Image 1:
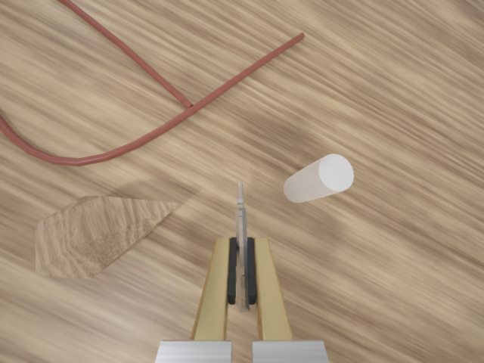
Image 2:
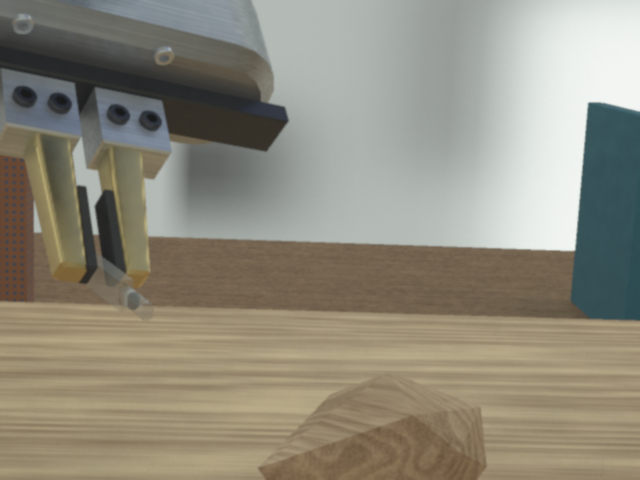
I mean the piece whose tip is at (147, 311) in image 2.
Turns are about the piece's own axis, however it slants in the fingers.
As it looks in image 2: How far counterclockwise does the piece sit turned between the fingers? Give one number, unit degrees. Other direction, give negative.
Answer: 13
